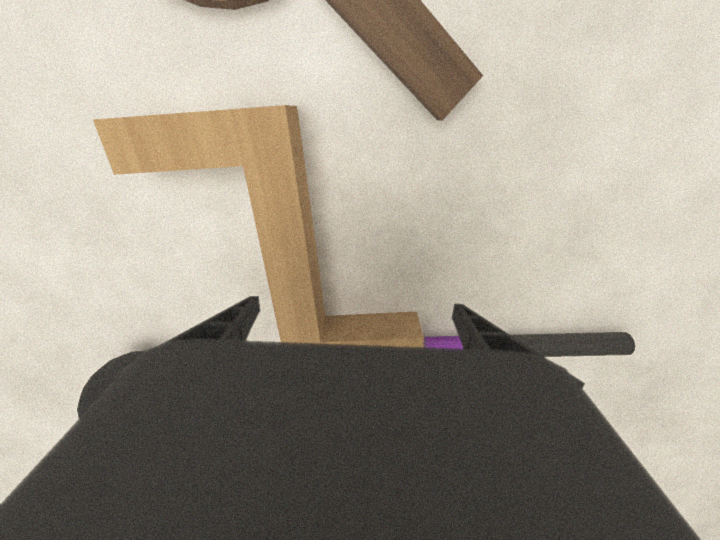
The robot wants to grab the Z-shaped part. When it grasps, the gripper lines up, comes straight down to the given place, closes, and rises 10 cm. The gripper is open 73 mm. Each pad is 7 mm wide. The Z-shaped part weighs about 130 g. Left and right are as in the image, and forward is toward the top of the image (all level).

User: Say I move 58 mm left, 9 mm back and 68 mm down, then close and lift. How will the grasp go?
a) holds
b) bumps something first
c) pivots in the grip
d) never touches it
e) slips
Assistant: a
